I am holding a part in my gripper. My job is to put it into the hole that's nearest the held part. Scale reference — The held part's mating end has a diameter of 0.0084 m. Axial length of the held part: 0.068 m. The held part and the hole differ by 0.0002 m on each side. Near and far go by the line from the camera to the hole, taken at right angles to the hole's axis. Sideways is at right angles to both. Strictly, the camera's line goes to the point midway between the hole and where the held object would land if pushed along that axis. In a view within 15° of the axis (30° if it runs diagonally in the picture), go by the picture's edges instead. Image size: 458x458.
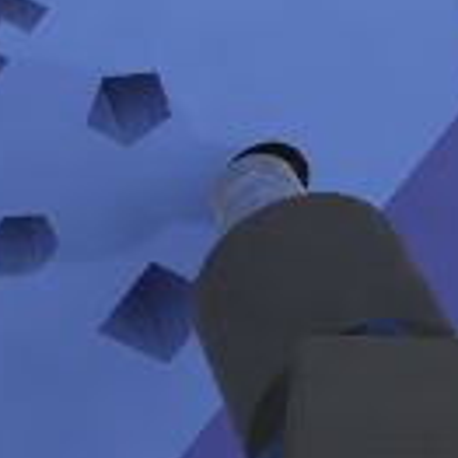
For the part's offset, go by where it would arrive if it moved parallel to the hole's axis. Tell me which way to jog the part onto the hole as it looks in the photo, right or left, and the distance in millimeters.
Right, 1.3 millimeters
